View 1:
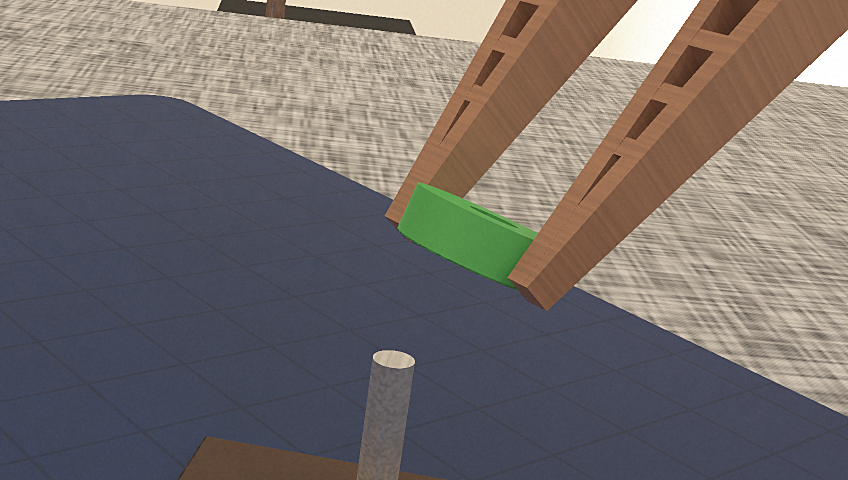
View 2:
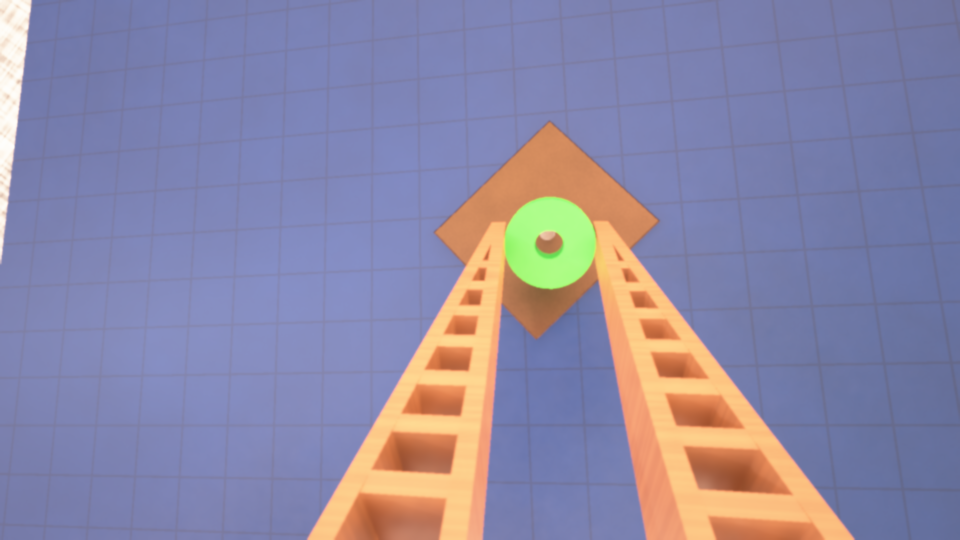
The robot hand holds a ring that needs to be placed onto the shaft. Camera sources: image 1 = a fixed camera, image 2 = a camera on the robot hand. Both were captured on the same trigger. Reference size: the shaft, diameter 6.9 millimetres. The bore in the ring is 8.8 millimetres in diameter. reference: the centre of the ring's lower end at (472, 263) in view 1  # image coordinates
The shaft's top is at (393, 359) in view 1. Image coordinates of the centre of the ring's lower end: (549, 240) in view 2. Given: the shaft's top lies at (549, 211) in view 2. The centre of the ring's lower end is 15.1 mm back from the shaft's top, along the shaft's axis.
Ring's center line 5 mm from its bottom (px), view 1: (485, 235)
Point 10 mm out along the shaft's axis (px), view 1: (401, 301)
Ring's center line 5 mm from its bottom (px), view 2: (549, 242)
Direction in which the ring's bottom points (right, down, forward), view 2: [0.15, -0.23, 0.96]
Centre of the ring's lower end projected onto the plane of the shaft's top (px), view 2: (548, 248)
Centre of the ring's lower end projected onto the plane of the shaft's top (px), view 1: (459, 347)
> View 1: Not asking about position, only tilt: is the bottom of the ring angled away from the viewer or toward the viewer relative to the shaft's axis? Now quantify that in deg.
Toward, 13°
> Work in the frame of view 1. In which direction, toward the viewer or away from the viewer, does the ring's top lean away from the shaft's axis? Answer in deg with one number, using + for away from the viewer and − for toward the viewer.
13
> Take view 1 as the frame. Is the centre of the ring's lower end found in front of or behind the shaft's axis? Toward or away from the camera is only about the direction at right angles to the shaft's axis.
Behind
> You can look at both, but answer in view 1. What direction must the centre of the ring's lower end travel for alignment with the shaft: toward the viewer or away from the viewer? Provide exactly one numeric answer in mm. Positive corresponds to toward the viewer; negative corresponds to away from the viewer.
8.7
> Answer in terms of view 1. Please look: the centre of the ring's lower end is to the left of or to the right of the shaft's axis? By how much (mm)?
Right, 10.4 mm
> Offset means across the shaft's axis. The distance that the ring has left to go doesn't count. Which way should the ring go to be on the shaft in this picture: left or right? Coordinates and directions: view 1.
left
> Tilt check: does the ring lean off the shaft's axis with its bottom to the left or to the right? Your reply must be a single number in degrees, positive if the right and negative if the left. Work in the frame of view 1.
-16
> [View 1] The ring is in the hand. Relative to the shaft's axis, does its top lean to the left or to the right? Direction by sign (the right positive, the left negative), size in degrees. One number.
16
